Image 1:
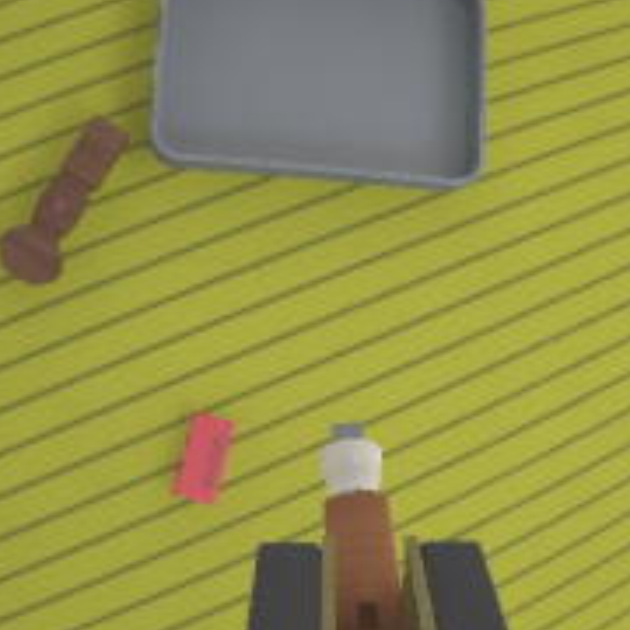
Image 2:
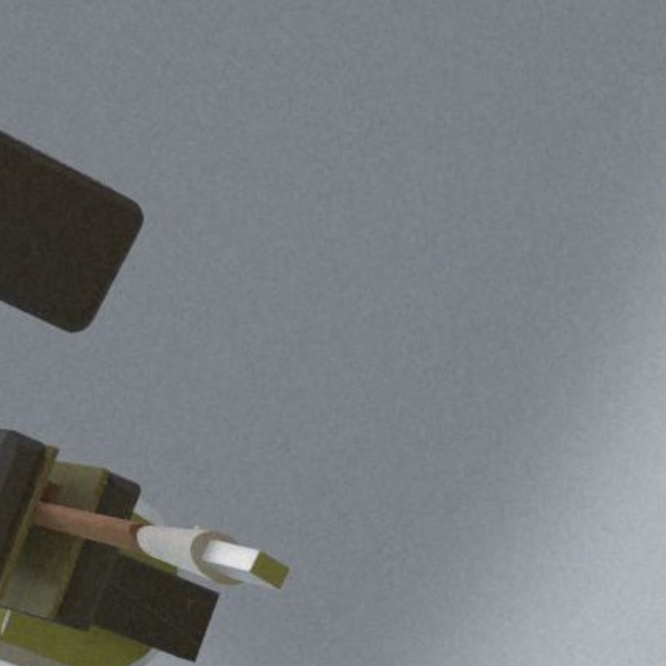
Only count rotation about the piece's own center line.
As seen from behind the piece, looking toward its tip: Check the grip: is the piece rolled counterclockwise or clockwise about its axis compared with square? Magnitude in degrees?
counterclockwise, 7°
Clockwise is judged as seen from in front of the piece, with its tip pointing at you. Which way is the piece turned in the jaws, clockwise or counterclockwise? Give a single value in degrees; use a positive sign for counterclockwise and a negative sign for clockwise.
-7
